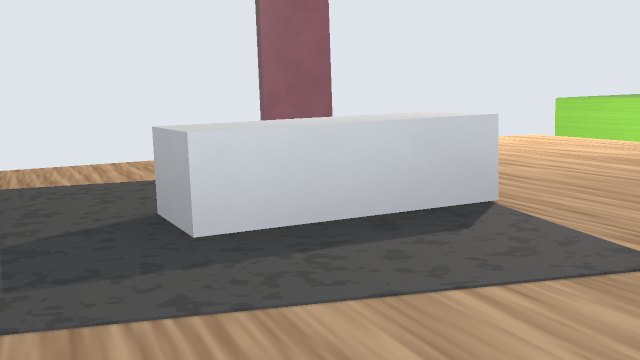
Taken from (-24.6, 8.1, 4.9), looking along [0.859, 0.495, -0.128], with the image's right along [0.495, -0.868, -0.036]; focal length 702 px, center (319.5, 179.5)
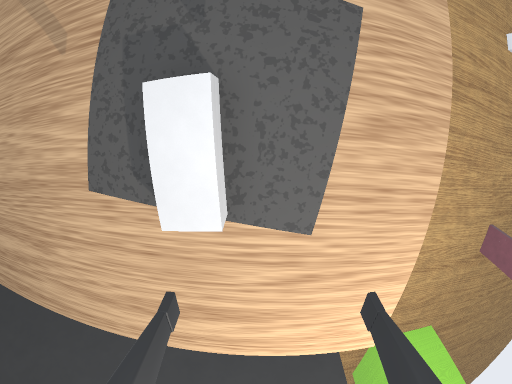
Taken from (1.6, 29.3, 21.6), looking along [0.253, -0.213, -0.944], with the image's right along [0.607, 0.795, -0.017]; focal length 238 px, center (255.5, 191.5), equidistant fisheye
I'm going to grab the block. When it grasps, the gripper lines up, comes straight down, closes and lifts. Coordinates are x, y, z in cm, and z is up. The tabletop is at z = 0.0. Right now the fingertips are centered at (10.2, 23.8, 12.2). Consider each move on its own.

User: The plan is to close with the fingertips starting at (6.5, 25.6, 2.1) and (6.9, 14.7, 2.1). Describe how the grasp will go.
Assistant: It slips out as the fingers close.

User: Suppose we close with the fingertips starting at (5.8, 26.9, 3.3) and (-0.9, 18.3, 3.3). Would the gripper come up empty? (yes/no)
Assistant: no

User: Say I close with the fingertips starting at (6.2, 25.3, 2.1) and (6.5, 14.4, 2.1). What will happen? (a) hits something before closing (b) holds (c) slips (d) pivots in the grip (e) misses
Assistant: c

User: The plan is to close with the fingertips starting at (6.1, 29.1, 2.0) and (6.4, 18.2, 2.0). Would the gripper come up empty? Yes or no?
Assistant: Yes

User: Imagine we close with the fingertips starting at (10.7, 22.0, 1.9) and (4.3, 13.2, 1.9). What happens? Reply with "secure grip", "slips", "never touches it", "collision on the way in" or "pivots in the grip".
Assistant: never touches it

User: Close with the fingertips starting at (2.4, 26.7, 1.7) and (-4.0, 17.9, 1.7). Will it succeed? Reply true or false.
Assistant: true

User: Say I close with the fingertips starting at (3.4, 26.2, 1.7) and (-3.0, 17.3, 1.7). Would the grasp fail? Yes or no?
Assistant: No

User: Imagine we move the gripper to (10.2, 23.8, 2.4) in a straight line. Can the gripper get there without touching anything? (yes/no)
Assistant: no

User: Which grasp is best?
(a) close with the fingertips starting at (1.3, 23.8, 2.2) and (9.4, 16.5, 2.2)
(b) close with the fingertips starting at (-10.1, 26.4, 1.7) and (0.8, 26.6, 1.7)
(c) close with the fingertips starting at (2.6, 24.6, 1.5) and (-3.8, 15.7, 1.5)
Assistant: (c)

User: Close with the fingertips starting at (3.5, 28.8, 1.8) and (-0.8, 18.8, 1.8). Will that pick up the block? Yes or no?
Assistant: Yes

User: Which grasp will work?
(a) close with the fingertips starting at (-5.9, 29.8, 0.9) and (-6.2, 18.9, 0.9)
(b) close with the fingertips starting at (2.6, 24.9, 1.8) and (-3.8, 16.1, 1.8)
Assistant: (b)
